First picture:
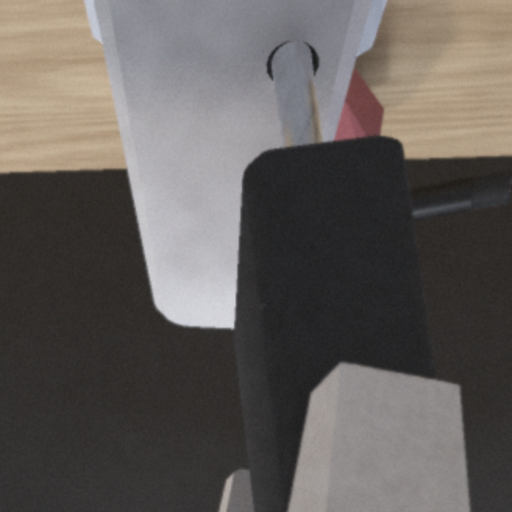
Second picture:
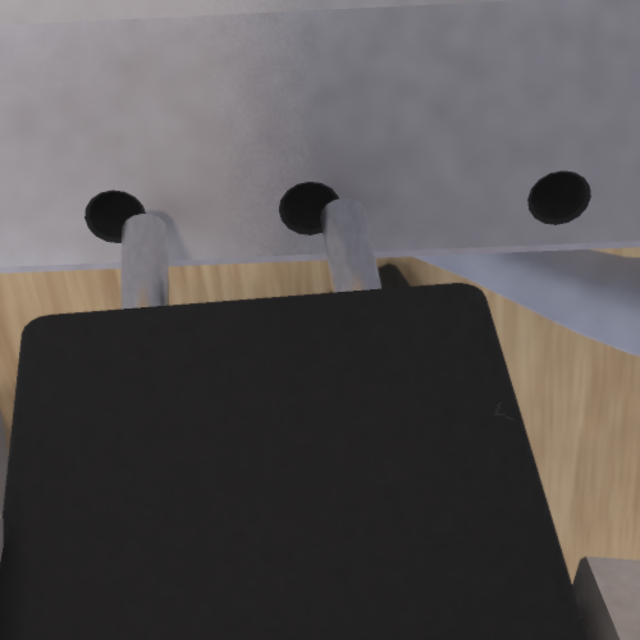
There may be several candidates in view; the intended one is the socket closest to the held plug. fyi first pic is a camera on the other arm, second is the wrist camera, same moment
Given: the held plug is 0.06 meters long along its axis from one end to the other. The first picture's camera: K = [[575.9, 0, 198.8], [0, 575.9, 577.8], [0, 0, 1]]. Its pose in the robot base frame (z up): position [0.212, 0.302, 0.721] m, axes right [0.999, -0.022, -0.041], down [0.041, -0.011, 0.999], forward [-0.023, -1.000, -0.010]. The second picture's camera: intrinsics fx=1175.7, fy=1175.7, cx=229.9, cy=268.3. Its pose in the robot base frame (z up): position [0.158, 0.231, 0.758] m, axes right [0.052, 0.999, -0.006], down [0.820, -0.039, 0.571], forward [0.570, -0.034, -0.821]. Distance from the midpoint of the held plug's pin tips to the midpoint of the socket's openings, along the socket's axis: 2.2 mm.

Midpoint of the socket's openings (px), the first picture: (282, 130)
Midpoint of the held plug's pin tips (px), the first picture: (281, 128)
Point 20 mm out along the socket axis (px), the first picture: (273, 279)
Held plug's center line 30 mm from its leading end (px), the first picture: (310, 356)
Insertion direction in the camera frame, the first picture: [0.06, -1.00, 0.01]
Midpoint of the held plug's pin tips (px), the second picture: (243, 219)
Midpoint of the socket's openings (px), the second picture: (212, 212)
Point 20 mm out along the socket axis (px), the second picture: (208, 336)
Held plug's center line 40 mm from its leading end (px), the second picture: (277, 589)
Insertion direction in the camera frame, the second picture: [0.00, -0.56, 0.83]
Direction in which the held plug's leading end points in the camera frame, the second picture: [-0.05, -0.69, 0.73]
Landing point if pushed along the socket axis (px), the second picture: (243, 208)
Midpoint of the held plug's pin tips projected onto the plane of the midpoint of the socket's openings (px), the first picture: (282, 111)

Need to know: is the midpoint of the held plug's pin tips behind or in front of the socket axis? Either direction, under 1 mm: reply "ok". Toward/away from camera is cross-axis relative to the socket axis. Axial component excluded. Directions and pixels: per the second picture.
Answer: ok

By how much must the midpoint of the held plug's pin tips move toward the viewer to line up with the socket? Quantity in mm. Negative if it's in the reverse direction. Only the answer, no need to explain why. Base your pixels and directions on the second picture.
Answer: -1

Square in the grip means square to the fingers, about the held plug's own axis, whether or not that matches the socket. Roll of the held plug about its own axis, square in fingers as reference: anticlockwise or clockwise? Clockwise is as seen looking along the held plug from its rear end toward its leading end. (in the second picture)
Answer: Anticlockwise

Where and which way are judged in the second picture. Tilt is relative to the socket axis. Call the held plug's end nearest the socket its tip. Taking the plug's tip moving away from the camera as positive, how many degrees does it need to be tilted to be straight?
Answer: 10°

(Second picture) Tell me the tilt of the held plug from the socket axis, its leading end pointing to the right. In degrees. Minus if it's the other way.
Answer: -3
